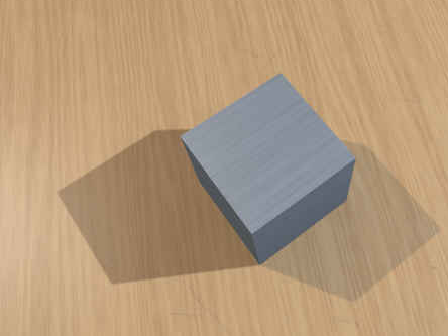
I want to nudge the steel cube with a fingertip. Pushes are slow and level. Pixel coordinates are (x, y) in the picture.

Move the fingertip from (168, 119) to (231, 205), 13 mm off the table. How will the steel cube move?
It slides, and turns counterclockwise by about 35° (seen from above).
